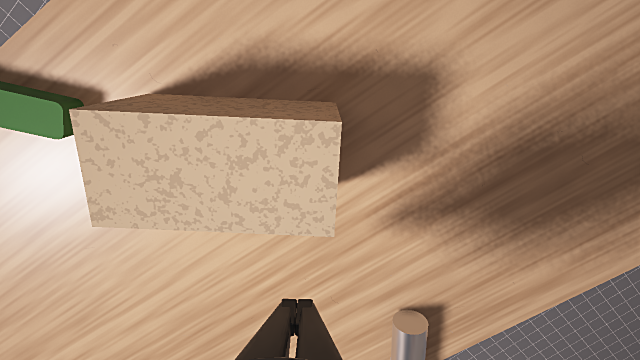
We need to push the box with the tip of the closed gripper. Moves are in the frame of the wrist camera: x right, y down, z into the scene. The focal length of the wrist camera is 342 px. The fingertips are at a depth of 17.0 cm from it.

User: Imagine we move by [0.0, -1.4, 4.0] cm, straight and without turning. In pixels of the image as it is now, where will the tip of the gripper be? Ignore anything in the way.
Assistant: [301, 258]

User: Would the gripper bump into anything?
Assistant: No.

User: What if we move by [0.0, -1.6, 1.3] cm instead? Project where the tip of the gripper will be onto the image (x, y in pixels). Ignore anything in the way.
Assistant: [298, 266]

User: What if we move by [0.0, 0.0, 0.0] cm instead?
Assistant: [297, 304]

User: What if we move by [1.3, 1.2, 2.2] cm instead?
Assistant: [323, 311]

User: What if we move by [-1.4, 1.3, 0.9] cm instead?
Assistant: [272, 324]

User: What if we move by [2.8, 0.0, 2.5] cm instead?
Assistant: [349, 288]

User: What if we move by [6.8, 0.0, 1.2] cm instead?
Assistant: [426, 296]

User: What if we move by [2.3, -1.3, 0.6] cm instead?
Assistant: [342, 273]

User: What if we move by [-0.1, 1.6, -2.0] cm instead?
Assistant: [291, 358]
